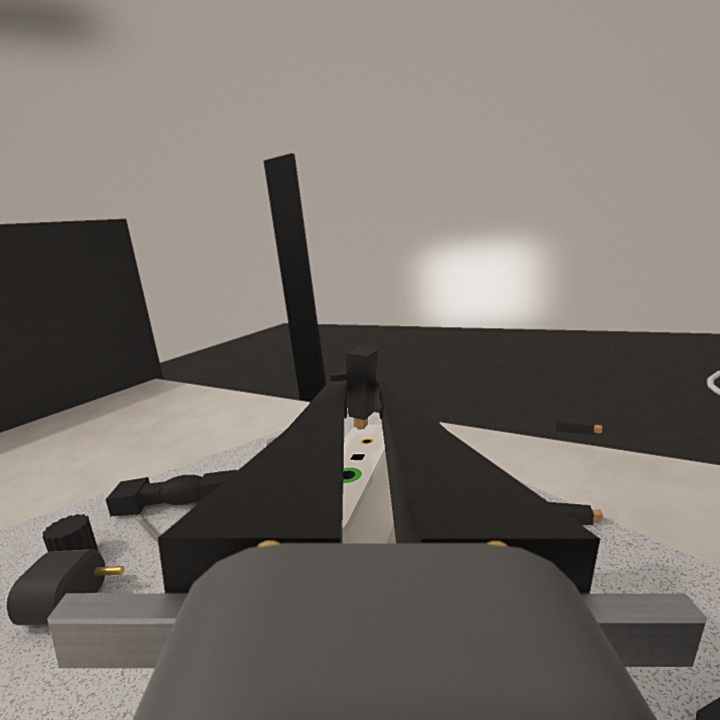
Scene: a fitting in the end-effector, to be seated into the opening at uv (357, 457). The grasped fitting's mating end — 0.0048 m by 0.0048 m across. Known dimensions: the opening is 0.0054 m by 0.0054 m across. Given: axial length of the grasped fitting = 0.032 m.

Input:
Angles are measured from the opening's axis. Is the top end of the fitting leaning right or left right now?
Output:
Right
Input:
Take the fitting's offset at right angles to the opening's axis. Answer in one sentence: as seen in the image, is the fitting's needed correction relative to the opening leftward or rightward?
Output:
Its needed correction is leftward.
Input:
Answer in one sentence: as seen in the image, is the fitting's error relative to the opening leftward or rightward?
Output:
Its error is rightward.
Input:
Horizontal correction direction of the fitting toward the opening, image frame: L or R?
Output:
L
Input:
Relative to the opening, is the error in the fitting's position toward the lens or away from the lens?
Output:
Toward the lens
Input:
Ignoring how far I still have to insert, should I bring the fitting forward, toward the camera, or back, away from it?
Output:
I should bring it back.
